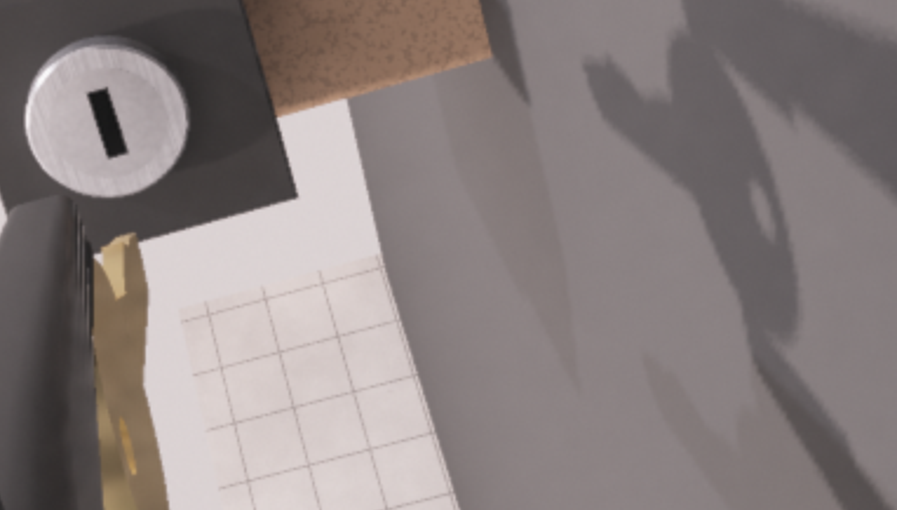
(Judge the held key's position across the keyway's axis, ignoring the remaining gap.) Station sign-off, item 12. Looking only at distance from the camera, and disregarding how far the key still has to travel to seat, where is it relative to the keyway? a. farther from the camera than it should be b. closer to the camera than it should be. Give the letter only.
b
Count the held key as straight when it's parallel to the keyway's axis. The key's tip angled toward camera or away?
away
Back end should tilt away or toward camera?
away
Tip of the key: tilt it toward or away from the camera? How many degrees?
Toward, 9°
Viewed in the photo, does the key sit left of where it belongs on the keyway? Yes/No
No
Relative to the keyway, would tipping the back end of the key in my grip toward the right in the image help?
Yes
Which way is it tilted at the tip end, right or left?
right
